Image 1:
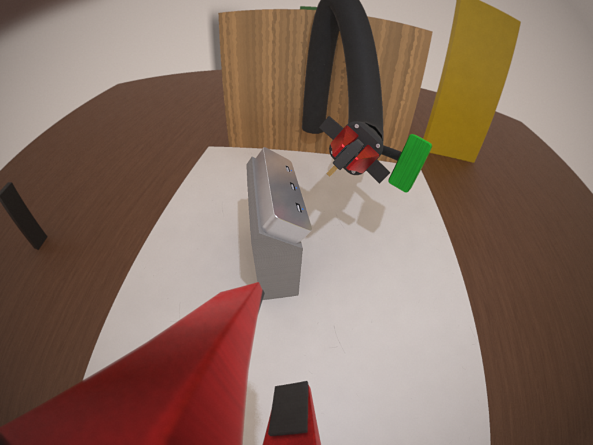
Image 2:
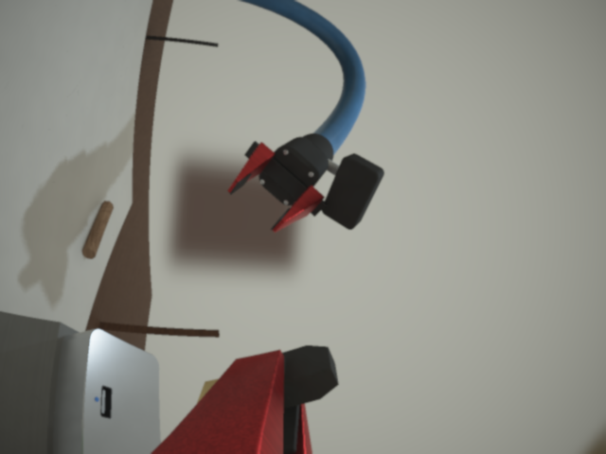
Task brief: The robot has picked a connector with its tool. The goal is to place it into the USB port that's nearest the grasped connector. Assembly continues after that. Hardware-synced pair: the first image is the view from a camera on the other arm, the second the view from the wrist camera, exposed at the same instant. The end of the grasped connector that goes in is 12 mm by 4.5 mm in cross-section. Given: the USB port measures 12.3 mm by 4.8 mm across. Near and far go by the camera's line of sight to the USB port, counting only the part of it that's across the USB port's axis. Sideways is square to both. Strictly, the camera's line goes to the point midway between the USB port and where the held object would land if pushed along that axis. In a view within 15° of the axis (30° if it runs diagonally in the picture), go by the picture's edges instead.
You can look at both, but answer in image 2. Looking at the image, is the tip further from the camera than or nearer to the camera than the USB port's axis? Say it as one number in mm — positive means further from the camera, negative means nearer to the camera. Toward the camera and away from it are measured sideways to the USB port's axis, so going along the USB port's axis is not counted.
-0.7

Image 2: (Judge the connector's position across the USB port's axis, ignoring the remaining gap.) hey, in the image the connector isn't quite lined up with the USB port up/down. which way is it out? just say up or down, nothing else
down

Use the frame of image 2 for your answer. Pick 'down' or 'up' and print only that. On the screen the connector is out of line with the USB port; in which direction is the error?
down

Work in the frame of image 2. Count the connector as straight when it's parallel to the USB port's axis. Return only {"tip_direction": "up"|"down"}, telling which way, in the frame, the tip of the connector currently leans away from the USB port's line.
{"tip_direction": "down"}

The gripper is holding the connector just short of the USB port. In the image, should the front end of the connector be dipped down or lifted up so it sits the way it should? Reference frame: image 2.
up

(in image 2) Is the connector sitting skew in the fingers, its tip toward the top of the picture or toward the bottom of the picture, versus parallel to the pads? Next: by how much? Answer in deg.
down, 1.7 degrees

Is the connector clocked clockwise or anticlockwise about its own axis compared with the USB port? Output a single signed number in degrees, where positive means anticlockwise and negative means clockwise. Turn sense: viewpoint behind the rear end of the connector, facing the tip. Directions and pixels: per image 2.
-37.4

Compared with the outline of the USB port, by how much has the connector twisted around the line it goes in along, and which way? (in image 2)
Clockwise, 37.4°.

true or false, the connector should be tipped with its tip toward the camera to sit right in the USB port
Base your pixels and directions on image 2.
false

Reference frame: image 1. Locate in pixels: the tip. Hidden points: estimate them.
(329, 173)

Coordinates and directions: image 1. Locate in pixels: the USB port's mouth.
(298, 207)

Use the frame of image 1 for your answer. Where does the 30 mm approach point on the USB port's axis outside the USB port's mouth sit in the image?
(317, 187)

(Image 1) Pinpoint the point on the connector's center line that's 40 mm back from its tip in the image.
(358, 144)

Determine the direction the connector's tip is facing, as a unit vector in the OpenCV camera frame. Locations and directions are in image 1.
[-0.60, 0.59, 0.55]

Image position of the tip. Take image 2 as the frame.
(203, 397)

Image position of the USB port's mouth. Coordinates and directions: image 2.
(106, 402)

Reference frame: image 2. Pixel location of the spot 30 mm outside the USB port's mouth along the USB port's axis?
(160, 399)

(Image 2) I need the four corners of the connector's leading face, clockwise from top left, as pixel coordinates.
(204, 381), (211, 390), (202, 415), (195, 405)

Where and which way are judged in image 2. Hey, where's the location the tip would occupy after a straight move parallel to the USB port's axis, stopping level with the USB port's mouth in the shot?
(105, 403)

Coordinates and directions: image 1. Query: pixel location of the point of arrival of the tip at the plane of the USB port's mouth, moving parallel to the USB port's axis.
(298, 207)
